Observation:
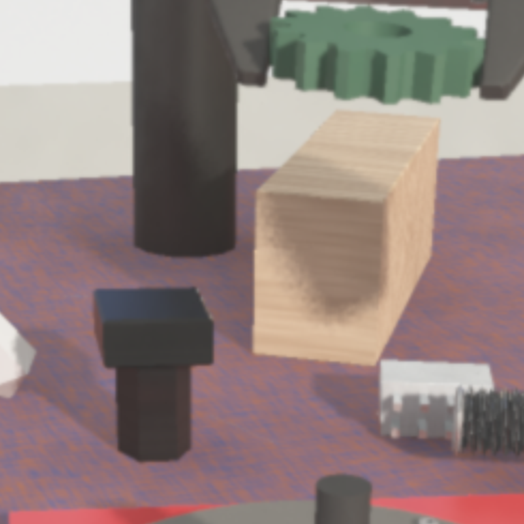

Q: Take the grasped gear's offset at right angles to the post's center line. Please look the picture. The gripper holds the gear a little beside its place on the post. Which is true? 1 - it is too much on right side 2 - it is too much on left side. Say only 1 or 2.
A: 1
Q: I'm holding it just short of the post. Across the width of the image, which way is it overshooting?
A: To the right.
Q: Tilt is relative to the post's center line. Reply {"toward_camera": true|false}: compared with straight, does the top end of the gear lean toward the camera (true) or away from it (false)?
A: {"toward_camera": true}
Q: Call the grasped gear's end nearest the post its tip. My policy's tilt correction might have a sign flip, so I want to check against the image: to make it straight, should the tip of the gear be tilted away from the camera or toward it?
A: The tip should be tilted toward the camera.
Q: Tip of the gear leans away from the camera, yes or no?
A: Yes
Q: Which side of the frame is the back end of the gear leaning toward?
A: Right
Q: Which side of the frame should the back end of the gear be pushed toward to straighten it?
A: Left
